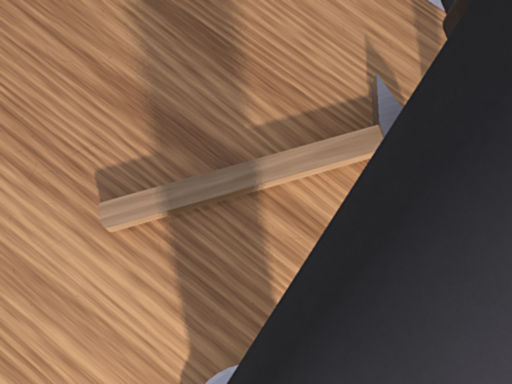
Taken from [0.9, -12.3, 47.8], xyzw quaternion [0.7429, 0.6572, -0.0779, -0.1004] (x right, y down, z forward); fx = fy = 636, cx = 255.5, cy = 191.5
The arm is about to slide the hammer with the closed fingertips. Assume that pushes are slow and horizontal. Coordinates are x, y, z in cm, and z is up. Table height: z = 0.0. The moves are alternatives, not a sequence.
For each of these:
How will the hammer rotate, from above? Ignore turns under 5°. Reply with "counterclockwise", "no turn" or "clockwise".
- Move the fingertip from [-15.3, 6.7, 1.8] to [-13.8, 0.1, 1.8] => no turn
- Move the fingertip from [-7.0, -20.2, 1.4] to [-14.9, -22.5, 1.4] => clockwise
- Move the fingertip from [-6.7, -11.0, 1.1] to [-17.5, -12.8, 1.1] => clockwise
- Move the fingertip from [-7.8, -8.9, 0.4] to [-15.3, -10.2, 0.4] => clockwise
